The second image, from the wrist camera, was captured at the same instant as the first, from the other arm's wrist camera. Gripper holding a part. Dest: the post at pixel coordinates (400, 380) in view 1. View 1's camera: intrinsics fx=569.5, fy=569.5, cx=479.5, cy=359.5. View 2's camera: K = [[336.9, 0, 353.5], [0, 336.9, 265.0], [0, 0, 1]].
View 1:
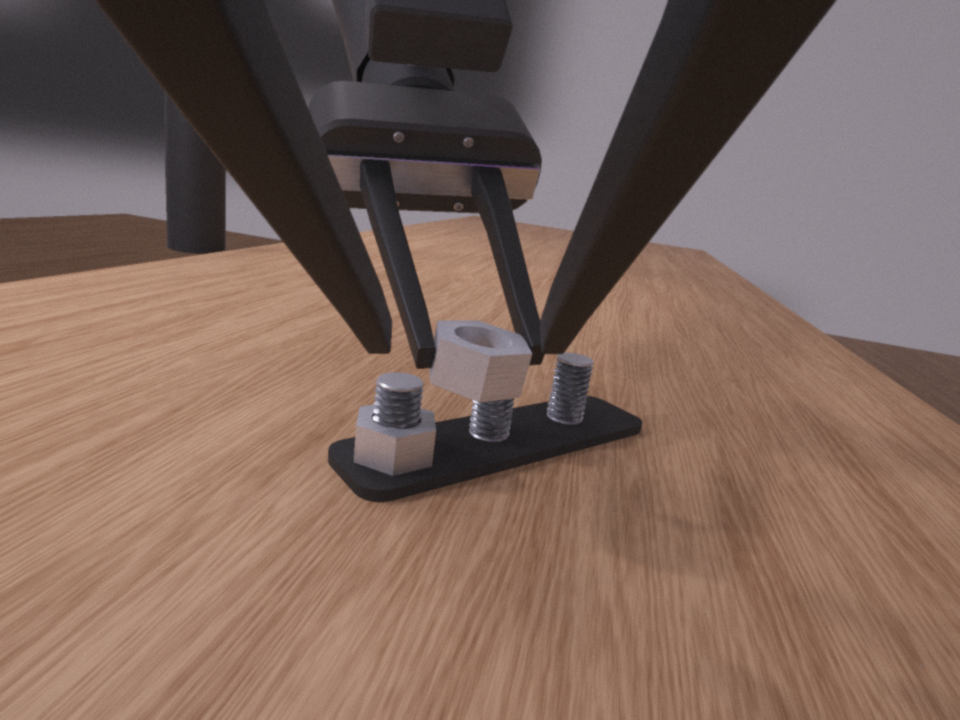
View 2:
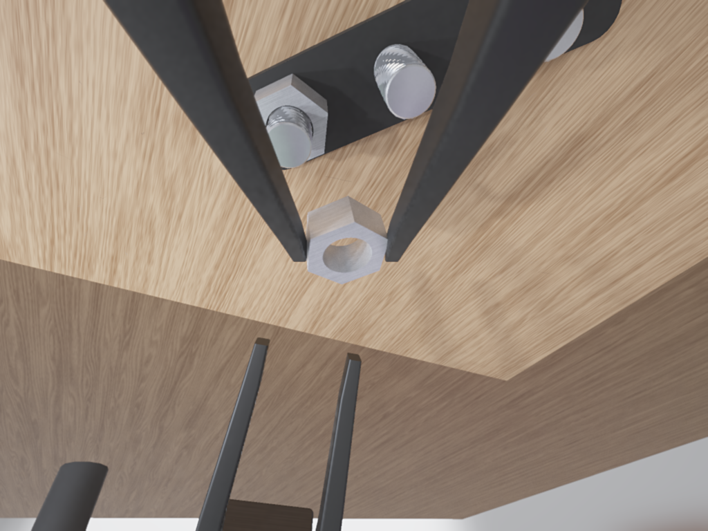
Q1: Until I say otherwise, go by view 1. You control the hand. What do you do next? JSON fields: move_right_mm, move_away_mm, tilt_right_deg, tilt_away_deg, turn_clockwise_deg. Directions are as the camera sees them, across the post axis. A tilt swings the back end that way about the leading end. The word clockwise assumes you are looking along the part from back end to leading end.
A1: {"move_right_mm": -27.8, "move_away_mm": 27.4, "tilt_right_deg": -5, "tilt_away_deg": 3, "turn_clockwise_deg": 0}
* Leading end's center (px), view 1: (473, 380)
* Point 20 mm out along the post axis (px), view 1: (404, 333)
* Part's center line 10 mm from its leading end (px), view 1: (479, 354)
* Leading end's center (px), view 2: (342, 229)
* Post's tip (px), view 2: (287, 147)
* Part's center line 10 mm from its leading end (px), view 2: (345, 244)
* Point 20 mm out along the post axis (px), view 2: (285, 170)
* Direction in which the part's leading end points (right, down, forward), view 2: [-0.16, -0.73, 0.66]
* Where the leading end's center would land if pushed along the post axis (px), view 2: (340, 212)
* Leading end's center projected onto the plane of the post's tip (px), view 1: (468, 414)
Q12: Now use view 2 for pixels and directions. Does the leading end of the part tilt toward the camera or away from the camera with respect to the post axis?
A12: Toward
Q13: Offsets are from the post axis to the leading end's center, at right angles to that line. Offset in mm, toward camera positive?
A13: -31.9 mm
